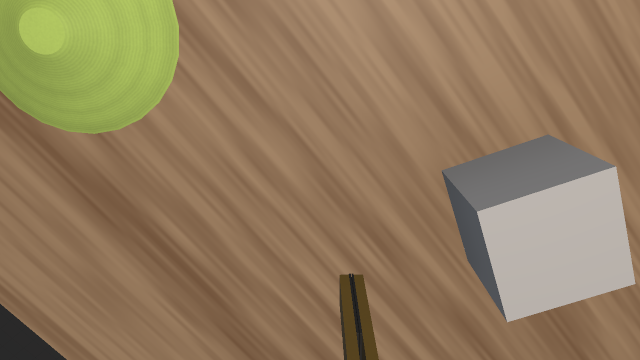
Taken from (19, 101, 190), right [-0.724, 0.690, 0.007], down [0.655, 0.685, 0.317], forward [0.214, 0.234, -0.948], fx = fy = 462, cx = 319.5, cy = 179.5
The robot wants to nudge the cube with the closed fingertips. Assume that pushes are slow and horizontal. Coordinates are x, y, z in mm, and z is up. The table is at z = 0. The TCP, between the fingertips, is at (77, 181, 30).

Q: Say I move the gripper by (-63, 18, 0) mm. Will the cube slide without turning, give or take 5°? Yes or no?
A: No

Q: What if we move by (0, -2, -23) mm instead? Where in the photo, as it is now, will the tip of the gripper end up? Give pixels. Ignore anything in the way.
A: (344, 256)

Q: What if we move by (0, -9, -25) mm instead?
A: (333, 245)

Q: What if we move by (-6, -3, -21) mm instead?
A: (353, 249)

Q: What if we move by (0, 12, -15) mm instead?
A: (367, 286)
